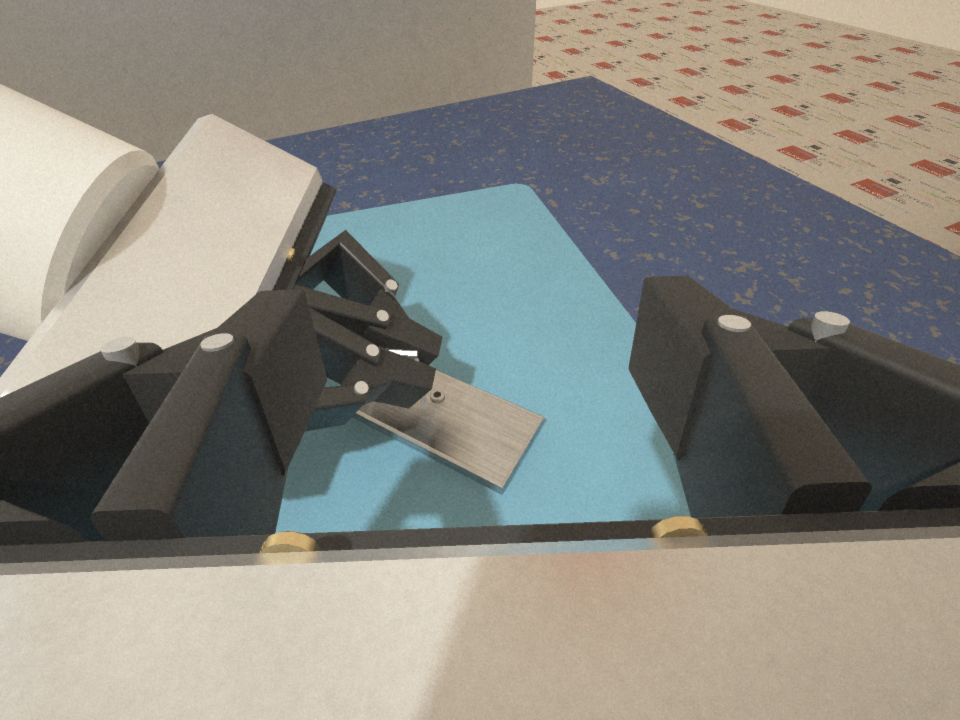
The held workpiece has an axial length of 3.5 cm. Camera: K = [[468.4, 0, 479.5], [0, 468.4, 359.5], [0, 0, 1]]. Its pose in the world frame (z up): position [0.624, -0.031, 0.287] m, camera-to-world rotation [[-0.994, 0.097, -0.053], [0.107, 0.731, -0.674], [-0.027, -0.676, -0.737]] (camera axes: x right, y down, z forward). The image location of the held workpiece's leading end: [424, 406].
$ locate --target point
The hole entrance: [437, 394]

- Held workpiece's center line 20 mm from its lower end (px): [418, 376]
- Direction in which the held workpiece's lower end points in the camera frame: [0.05, 0.68, 0.73]
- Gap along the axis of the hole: 2.6 mm
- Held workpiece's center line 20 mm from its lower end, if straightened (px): [419, 376]
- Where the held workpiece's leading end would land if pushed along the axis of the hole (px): [425, 409]

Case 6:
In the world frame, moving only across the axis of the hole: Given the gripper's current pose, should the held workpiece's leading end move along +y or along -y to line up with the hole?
-y

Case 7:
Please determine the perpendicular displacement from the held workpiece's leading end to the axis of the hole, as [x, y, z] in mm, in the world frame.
[-5.5, -8.0, 0.0]

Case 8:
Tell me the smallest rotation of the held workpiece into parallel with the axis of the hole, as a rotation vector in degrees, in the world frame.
[-1, -1, 0]

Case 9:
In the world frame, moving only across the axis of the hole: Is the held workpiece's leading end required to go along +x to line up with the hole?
No

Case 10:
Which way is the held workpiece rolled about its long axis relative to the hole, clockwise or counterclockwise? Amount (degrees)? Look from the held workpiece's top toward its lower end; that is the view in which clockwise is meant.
Unclear from this view: probably between 16 degrees counterclockwise and 59 degrees counterclockwise. A closer look or another angle would help.

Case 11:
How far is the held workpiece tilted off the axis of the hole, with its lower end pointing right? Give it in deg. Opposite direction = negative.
1

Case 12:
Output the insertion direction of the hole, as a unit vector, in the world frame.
[0.00, 0.00, -1.00]

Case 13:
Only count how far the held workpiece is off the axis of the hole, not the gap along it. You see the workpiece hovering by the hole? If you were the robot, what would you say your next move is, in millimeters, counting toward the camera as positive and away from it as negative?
-7.4 mm

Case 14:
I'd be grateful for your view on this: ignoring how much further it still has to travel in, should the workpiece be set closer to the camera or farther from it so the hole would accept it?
farther
